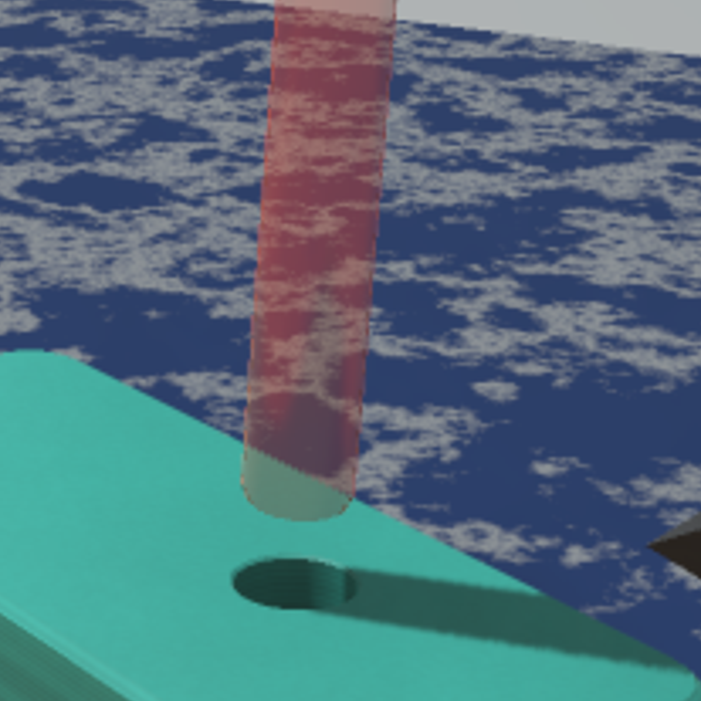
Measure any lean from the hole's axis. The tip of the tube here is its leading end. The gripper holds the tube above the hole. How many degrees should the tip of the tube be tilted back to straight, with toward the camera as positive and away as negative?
+3°

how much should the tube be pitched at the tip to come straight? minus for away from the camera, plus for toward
+3°

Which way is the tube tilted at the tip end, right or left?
Left
